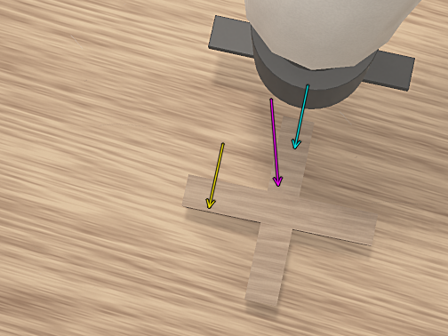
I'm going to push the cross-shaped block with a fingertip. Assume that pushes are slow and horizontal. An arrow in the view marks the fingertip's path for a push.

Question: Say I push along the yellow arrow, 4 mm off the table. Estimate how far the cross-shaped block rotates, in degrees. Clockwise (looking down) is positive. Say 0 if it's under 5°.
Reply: -16
